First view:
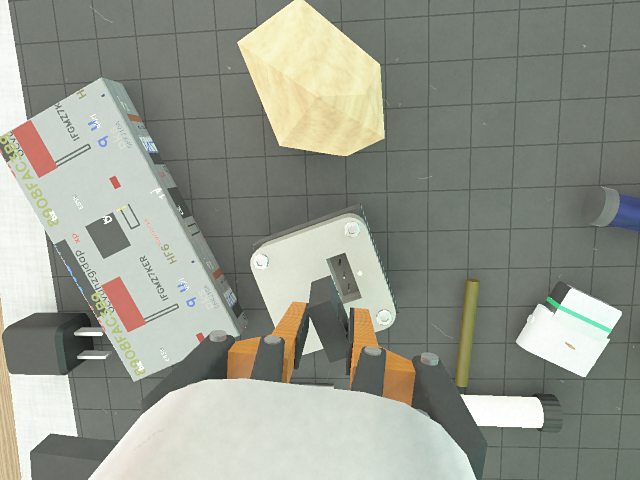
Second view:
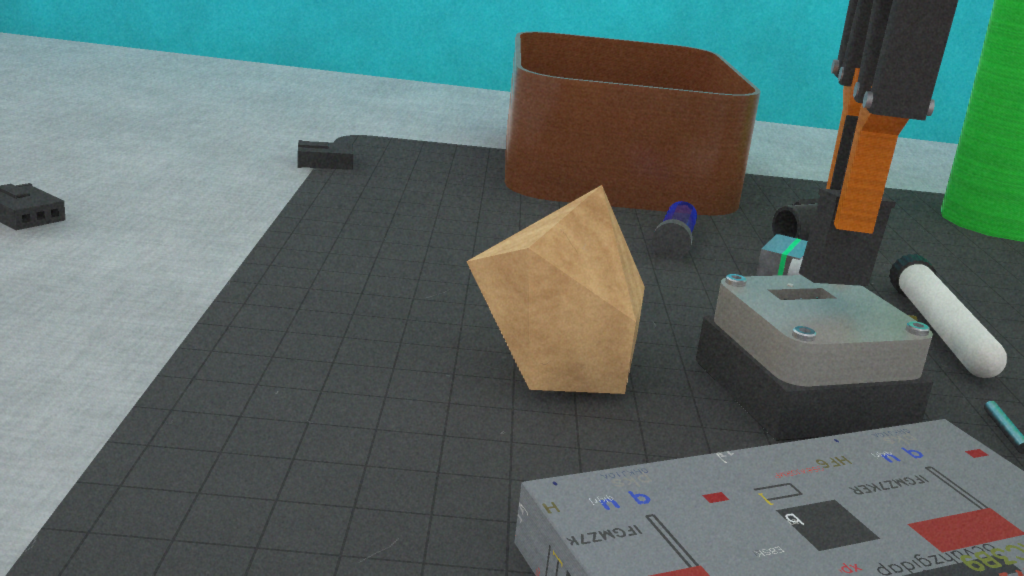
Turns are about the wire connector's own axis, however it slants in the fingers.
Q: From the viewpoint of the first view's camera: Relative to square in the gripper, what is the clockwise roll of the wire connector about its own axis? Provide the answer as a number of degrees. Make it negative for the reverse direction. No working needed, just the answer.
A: -26

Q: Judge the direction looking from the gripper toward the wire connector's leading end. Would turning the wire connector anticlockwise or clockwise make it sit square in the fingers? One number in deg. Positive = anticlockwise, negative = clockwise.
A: -26

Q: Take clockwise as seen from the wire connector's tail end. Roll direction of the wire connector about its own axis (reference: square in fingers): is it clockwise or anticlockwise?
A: Anticlockwise
